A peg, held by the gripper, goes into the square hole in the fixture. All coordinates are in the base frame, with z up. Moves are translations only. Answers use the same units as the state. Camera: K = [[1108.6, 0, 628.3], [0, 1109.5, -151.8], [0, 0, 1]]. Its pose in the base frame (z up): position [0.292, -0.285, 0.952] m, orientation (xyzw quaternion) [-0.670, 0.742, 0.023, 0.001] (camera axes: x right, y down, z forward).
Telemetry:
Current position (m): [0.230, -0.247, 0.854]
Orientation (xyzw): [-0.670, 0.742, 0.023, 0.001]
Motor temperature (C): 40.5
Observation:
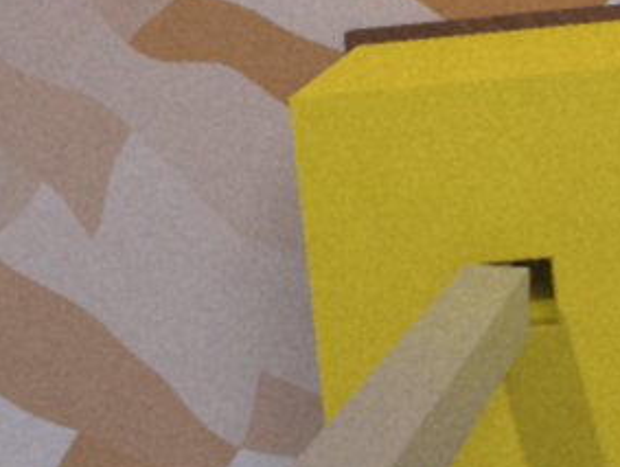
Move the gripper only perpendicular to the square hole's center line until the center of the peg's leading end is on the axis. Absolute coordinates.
[0.227, -0.249, 0.854]
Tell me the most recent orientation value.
[-0.670, 0.742, 0.023, 0.001]
